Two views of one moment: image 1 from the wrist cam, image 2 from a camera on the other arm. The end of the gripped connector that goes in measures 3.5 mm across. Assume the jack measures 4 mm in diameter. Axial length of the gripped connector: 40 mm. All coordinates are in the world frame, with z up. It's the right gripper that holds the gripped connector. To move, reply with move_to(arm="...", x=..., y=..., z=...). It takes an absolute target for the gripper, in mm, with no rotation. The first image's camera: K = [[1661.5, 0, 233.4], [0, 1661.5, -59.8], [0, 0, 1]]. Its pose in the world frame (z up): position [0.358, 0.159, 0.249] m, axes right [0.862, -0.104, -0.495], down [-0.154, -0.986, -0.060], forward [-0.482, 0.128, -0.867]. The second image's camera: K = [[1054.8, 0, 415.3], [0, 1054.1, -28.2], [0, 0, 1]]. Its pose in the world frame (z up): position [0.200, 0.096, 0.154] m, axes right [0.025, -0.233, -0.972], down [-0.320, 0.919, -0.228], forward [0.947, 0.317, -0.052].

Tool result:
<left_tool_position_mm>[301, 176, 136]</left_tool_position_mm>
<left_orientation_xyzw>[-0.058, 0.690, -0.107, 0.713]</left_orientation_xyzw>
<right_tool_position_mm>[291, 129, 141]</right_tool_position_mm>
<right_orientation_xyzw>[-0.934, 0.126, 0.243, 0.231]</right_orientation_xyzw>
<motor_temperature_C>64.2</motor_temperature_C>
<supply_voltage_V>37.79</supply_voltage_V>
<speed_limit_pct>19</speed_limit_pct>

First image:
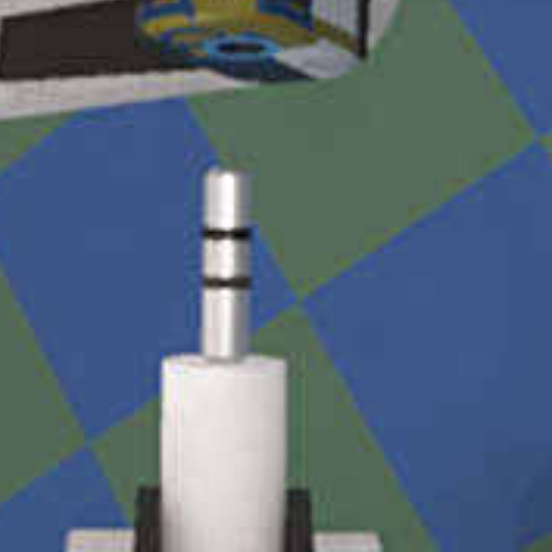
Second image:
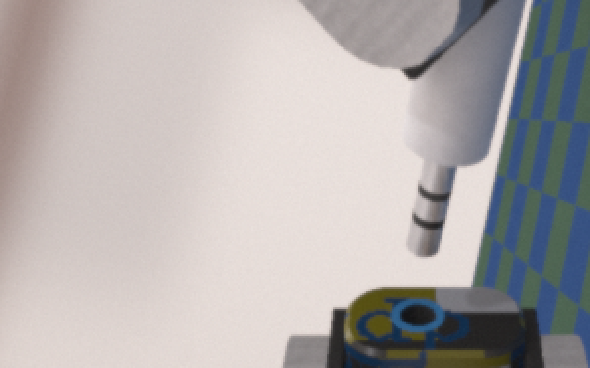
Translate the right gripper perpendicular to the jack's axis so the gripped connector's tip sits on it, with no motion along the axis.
move_to(arm="right", x=292, y=129, z=141)
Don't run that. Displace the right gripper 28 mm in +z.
move_to(arm="right", x=291, y=129, z=169)
